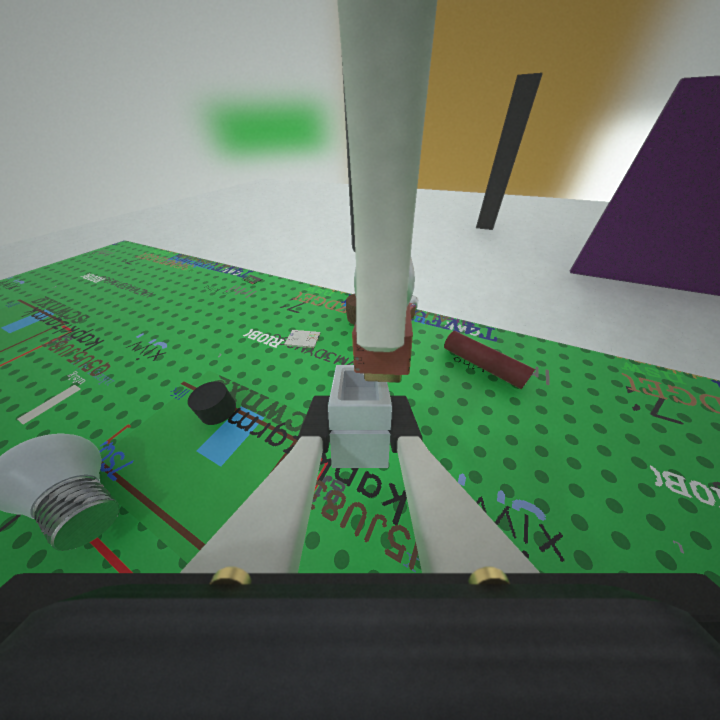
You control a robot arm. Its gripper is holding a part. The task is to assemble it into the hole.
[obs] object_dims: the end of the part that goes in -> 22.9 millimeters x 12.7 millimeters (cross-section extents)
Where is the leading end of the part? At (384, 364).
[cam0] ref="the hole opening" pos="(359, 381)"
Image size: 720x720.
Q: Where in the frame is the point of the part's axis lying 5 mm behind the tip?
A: (384, 352)

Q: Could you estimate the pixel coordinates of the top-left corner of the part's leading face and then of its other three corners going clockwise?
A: (370, 349), (400, 350), (400, 382), (364, 381)

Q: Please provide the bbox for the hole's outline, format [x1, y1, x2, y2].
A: [340, 368, 379, 398]

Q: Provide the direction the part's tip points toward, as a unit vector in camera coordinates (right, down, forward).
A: [0.04, 0.85, 0.53]

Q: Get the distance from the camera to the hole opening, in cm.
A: 9.7 cm

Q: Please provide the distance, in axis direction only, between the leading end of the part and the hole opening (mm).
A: 7 mm

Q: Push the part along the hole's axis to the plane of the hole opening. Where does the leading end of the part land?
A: (383, 381)

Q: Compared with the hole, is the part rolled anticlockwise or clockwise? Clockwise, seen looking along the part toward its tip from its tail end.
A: clockwise

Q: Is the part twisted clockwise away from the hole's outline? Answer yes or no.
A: Yes

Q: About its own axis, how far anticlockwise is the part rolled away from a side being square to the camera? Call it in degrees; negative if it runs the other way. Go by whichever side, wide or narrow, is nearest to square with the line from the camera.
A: -2

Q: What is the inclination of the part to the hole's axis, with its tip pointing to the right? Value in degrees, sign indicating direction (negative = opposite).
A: 2

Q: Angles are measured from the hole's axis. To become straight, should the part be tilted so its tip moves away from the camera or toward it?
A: It should be tilted so its tip moves toward the camera.

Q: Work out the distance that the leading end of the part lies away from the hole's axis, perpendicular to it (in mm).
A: 9 mm
